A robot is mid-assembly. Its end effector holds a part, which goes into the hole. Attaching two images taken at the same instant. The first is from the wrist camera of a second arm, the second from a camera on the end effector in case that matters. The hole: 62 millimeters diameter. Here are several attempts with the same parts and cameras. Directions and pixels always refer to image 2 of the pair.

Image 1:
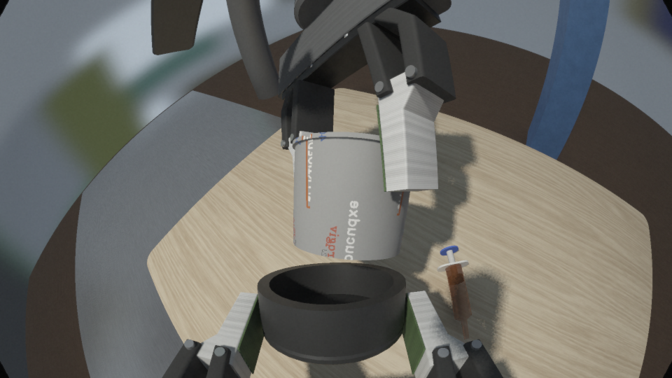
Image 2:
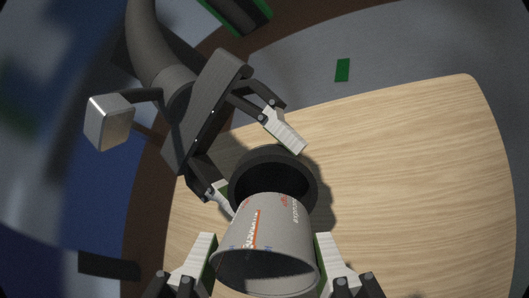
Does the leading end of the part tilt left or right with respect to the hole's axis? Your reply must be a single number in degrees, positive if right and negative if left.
5
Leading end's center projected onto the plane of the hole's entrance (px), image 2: [272, 207]
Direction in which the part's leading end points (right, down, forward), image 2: [0.14, -0.40, 0.91]

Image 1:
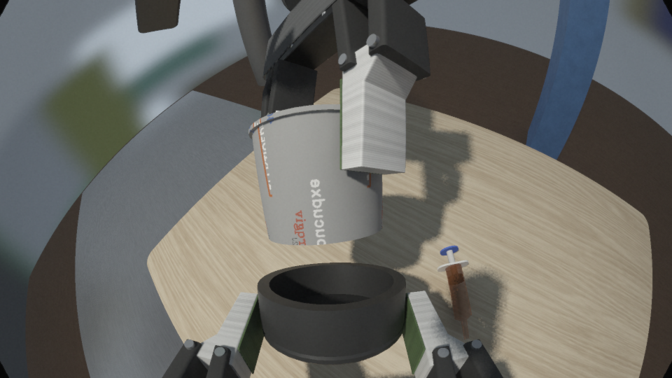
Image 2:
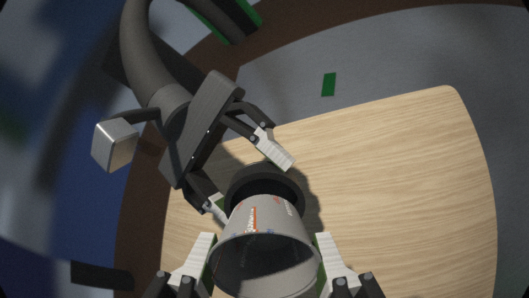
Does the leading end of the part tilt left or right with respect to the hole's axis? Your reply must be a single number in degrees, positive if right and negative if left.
1
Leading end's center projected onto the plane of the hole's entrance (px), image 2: [264, 207]
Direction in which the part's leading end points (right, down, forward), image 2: [0.01, -0.21, 0.98]

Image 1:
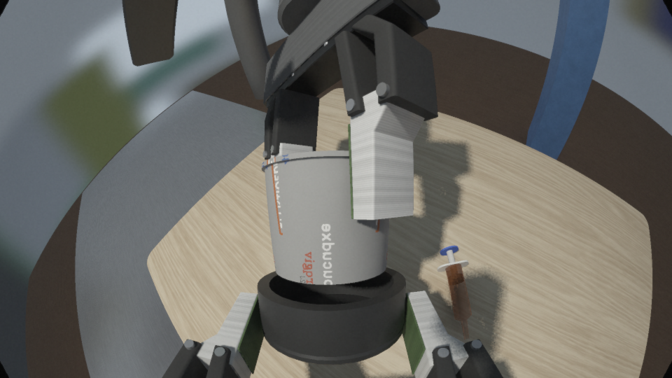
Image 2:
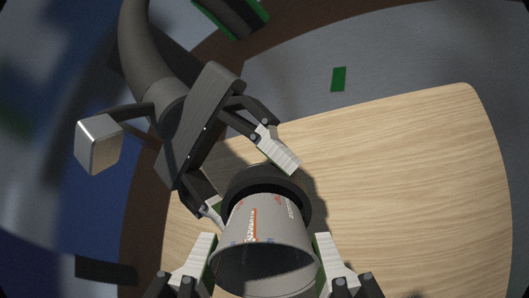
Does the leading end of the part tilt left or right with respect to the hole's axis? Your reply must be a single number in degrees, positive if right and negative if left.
0
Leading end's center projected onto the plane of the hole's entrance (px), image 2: [266, 216]
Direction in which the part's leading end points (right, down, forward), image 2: [0.03, -0.32, 0.95]

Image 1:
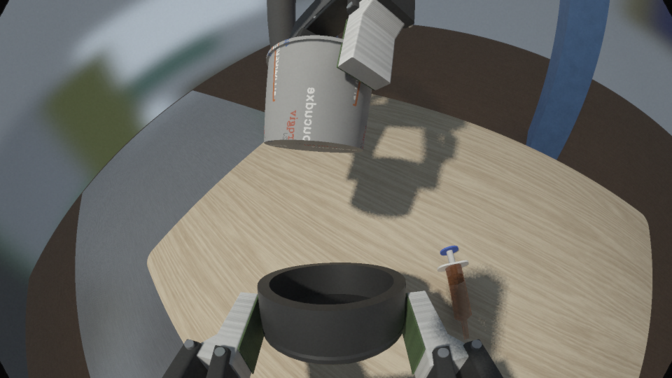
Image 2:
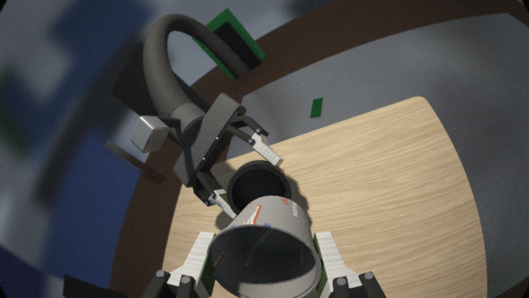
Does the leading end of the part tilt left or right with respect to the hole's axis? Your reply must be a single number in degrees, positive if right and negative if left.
10
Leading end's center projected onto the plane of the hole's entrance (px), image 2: [271, 195]
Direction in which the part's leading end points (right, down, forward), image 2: [0.18, -0.13, 0.98]

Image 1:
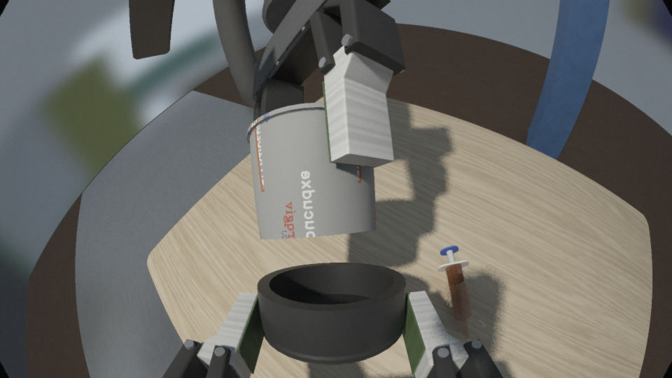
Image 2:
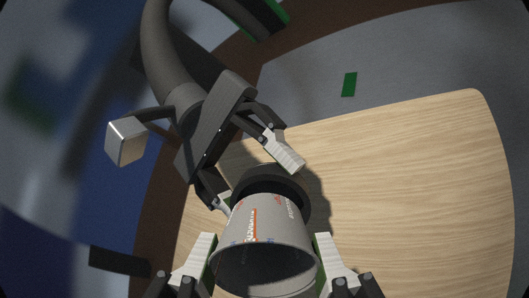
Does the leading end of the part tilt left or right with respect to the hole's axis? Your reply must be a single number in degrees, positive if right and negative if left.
-7
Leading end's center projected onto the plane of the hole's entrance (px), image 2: [269, 205]
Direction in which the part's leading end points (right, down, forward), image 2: [0.03, -0.32, 0.95]

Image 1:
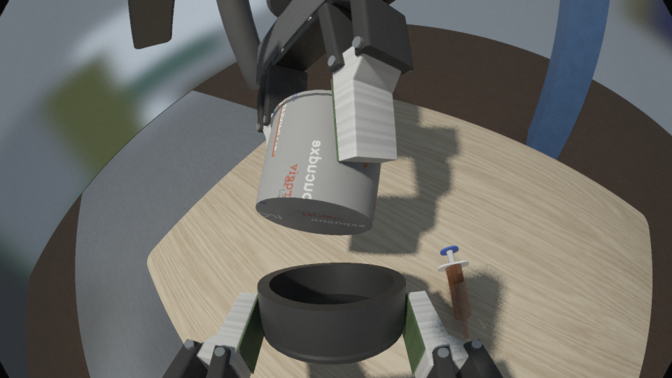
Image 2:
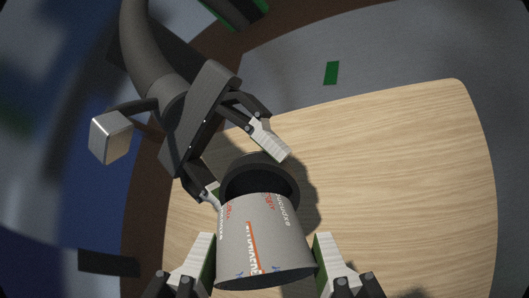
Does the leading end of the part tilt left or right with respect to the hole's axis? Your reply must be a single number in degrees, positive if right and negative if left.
-13
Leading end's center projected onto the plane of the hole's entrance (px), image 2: [257, 191]
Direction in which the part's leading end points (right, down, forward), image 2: [-0.17, -0.64, 0.75]
